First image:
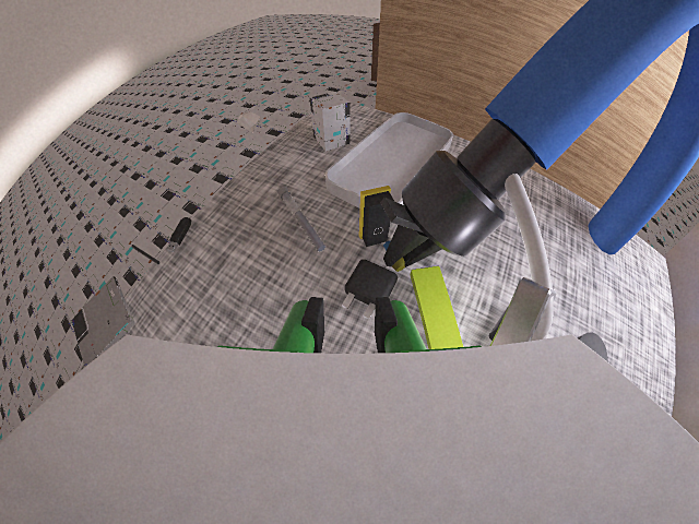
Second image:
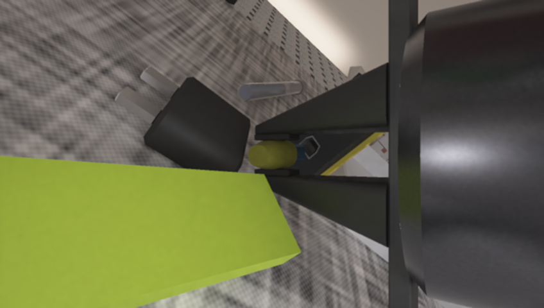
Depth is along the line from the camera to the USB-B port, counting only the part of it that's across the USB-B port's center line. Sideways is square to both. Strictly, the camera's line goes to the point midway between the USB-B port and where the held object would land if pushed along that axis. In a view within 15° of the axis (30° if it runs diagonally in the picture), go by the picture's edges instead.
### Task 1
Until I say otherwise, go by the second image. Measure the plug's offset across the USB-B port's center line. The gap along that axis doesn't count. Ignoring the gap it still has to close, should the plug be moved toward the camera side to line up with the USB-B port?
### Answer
No
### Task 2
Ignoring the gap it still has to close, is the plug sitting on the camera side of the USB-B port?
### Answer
Yes
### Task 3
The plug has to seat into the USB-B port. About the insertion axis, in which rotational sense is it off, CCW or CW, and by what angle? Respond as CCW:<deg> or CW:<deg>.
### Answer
CW:37
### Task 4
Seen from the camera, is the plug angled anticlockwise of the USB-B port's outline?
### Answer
No
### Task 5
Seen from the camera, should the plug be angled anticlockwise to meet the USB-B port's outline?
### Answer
Yes
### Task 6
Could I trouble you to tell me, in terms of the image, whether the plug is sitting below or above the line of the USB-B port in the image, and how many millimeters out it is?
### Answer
Below, 2.7 mm
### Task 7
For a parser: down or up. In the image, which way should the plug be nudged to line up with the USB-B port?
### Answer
up
